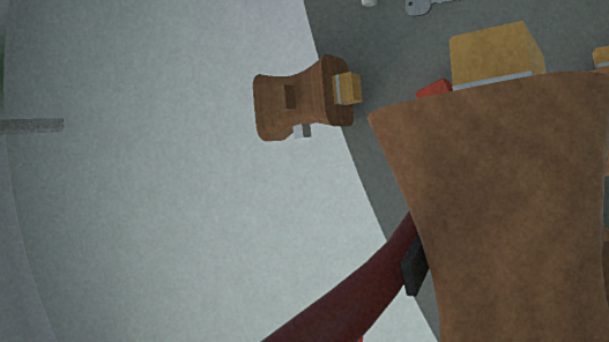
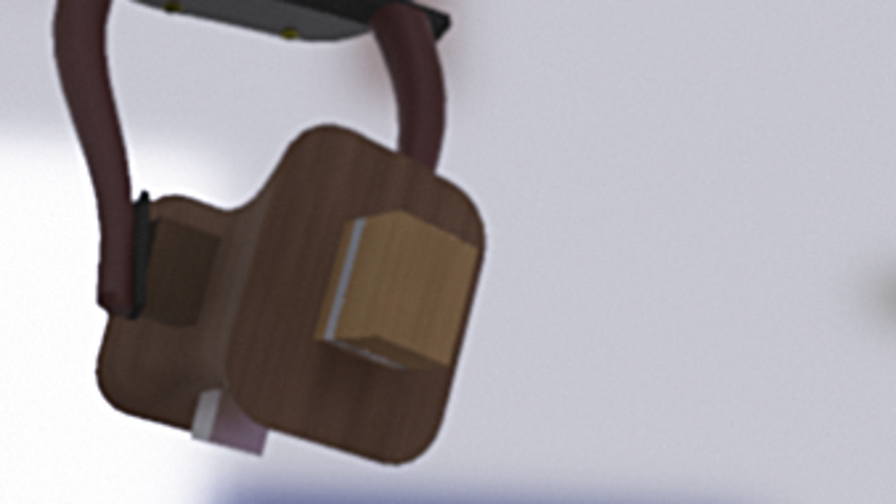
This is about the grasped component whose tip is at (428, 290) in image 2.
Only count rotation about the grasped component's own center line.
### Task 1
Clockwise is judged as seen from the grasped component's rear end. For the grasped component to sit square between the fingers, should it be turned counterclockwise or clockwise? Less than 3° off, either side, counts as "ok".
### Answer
clockwise
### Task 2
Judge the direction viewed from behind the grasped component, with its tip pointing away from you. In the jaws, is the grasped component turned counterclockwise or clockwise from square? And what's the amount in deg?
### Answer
9° counterclockwise
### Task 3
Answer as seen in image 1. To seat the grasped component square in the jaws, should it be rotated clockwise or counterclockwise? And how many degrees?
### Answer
9° clockwise
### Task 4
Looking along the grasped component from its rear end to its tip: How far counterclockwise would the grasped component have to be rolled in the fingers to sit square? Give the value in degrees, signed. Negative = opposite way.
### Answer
-9
